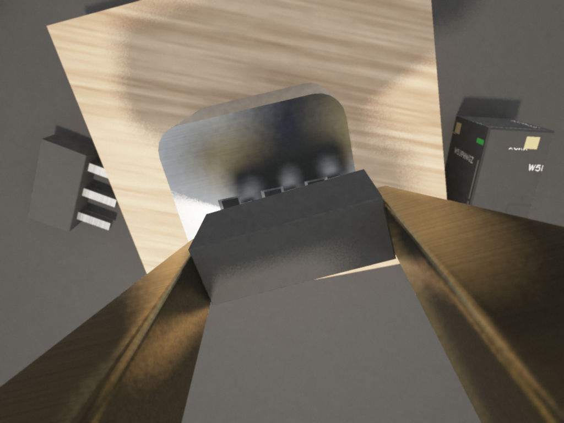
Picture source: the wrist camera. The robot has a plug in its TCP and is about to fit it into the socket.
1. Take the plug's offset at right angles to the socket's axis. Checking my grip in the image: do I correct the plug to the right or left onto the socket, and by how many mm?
Left, 4.4 mm
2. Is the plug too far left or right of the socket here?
right
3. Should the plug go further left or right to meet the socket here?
left
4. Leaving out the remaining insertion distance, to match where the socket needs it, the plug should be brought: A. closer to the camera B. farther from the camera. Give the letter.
B
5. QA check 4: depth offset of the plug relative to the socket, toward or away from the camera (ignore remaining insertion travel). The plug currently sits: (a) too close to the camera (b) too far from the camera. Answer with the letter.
a
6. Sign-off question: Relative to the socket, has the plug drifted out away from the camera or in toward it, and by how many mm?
In toward the camera, 1.5 mm
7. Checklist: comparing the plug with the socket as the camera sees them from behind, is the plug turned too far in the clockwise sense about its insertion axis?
No
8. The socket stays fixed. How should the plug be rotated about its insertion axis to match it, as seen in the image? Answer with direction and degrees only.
clockwise 4.1 degrees
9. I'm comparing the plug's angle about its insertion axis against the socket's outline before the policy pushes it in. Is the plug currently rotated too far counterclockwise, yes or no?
Yes.
